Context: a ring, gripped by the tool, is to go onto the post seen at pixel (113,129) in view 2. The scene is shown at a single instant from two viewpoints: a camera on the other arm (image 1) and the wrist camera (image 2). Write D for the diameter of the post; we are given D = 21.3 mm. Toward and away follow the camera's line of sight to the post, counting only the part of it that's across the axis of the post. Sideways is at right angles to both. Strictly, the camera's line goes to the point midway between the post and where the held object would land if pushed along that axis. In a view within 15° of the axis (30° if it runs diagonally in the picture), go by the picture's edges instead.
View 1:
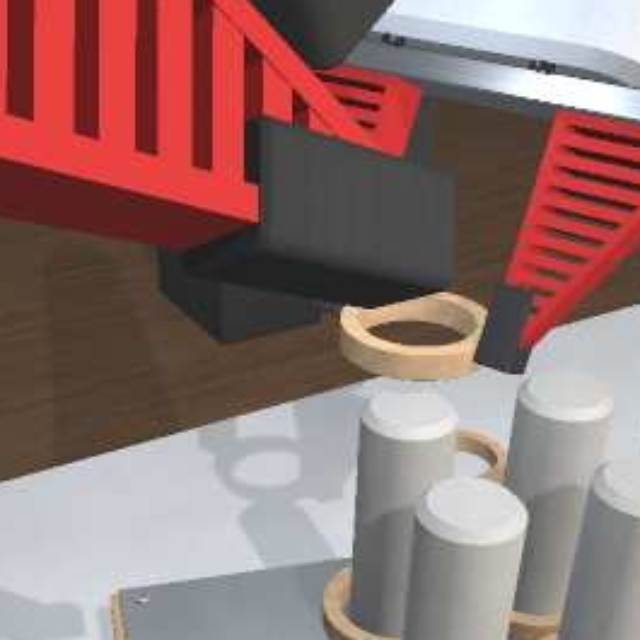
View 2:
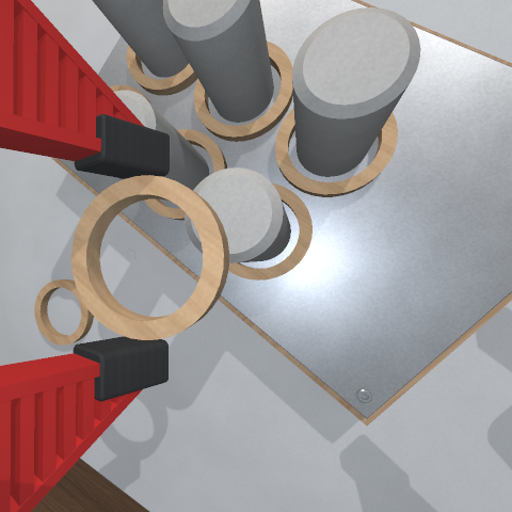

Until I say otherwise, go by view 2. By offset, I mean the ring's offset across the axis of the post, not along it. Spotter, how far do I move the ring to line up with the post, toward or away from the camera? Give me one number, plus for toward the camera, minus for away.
-24 mm
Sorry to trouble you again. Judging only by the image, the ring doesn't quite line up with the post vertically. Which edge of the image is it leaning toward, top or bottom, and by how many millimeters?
Bottom, 25 mm
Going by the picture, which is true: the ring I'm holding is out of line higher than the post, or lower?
lower
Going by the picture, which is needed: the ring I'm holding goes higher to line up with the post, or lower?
higher
